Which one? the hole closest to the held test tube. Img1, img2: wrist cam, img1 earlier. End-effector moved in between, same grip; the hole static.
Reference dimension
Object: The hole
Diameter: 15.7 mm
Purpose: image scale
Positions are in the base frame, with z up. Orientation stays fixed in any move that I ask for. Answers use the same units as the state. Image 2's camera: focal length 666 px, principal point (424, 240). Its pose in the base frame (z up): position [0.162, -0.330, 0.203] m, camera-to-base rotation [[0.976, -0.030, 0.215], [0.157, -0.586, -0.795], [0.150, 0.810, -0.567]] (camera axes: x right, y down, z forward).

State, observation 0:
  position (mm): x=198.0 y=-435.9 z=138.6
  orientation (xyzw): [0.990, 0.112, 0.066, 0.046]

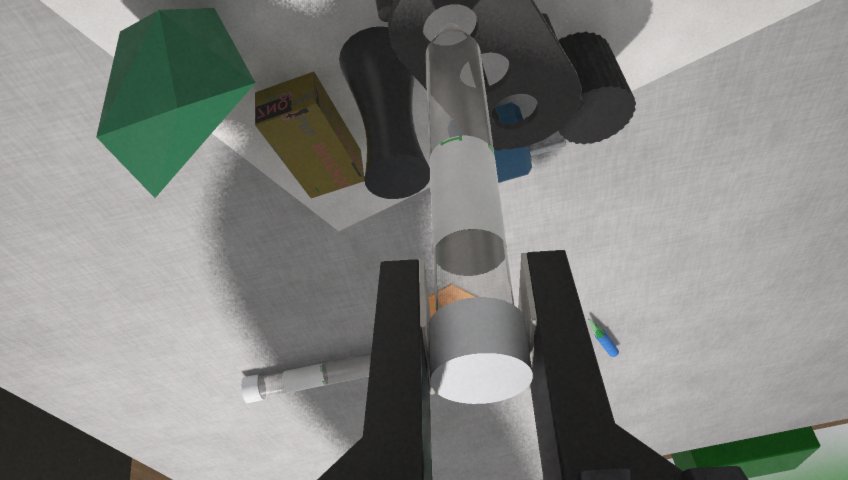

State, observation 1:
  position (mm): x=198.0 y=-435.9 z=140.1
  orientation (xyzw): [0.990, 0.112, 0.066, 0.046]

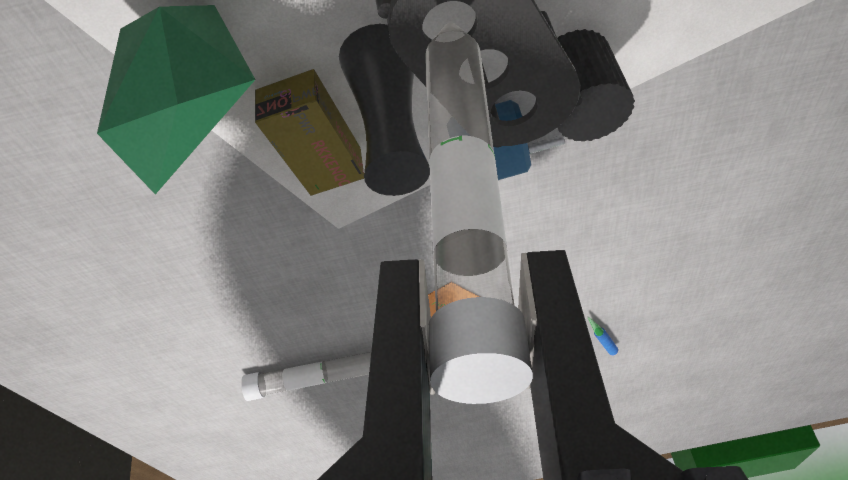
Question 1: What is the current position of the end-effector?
x=198.0 y=-435.9 z=140.1

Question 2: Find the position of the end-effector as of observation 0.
x=198.0 y=-435.9 z=138.6
